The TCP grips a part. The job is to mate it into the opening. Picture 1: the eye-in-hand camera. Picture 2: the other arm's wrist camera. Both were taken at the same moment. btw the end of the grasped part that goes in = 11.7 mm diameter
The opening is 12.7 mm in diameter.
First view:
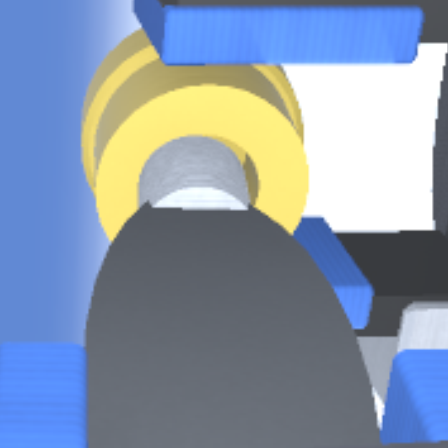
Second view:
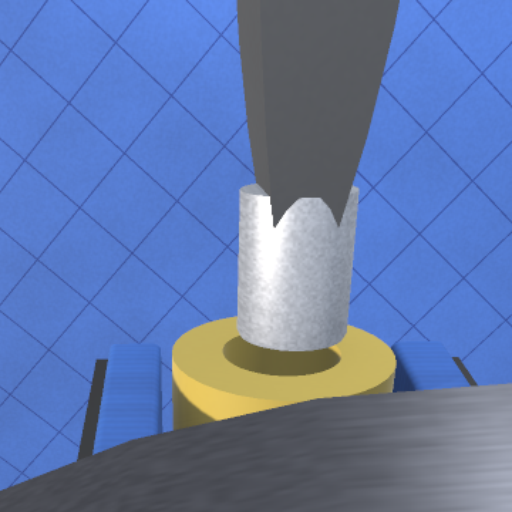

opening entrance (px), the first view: (201, 189)
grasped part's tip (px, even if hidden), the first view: (191, 185)
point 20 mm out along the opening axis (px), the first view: (218, 266)
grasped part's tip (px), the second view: (290, 333)
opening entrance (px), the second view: (281, 351)
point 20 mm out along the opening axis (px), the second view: (292, 159)
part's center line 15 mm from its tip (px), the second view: (298, 191)
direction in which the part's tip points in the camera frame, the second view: [0.02, 0.92, 0.40]
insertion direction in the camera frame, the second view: [0.02, 0.90, 0.43]
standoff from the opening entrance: 1.6 mm
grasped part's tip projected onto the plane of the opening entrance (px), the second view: (290, 346)
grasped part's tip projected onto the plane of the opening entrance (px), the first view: (190, 179)

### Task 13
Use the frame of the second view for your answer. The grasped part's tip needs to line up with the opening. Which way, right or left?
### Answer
left

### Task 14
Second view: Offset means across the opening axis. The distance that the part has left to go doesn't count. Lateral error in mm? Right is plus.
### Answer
0.9 mm

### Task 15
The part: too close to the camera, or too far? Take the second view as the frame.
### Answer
Too far

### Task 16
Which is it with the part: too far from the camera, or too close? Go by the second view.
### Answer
Too far from the camera, 1.5 mm.

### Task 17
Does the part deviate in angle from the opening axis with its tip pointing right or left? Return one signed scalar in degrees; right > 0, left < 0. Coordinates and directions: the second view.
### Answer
1

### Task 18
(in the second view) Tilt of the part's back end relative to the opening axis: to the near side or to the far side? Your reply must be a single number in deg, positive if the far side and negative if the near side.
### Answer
2

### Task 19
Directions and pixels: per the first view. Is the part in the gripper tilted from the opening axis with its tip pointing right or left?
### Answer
right

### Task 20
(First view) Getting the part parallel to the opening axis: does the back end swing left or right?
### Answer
right
